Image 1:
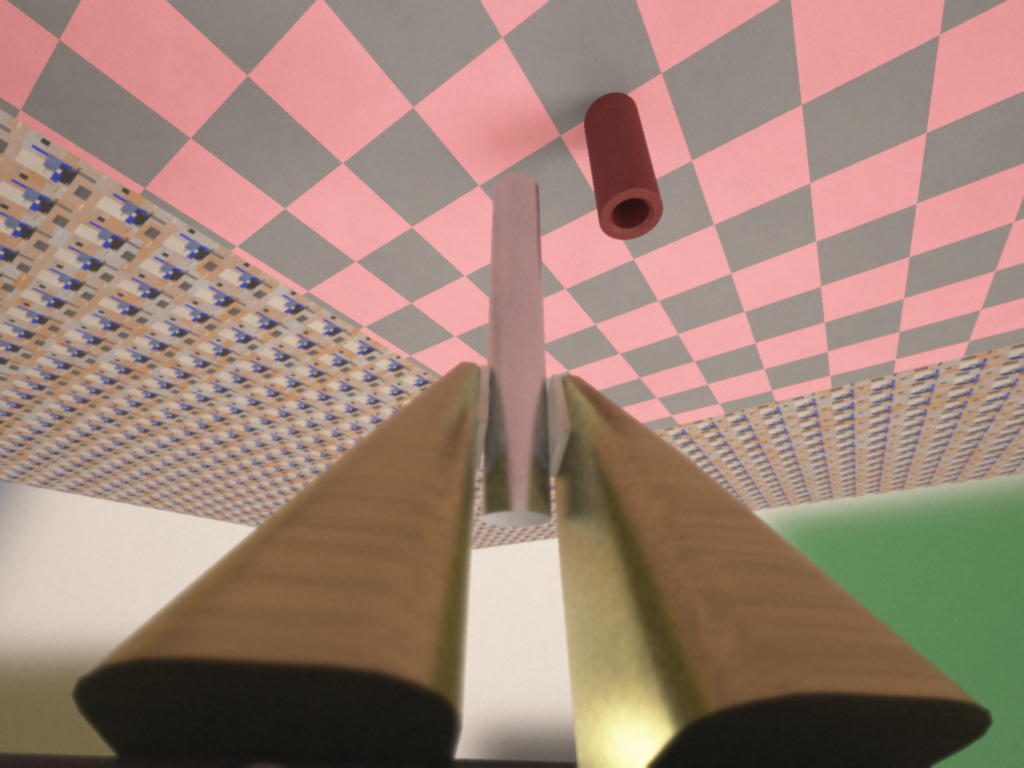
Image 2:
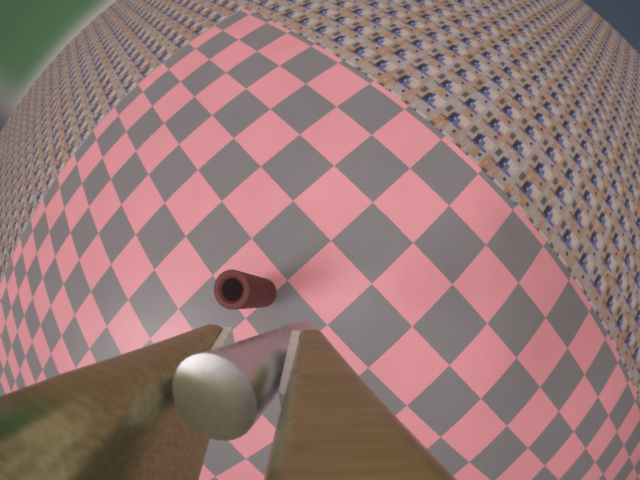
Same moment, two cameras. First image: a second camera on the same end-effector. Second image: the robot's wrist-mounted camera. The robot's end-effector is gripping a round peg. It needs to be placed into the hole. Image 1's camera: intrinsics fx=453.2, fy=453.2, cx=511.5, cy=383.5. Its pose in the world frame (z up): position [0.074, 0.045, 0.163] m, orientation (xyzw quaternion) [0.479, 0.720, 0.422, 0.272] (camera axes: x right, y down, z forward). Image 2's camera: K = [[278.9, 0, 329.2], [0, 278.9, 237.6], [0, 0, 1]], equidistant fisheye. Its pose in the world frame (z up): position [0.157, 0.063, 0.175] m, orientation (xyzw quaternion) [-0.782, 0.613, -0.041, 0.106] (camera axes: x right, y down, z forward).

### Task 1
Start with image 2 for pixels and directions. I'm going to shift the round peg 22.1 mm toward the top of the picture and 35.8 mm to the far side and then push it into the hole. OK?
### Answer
Yes. It's already straight, so go ahead.
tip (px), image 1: (516, 193)
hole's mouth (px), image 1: (630, 216)
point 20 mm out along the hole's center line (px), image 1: (640, 265)
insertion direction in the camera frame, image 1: [-0.01, -0.87, 0.50]
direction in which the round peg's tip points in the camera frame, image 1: [0.00, -0.87, 0.48]
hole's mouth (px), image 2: (230, 289)
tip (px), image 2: (304, 333)
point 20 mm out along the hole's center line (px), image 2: (211, 287)
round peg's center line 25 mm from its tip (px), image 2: (292, 342)
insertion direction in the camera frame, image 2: [0.07, 0.22, 0.97]
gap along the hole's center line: 18.1 mm
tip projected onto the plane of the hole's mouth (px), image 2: (310, 328)
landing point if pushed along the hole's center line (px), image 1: (515, 147)

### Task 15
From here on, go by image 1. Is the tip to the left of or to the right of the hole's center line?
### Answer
left

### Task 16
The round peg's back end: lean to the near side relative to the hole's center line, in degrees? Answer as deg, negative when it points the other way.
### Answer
0
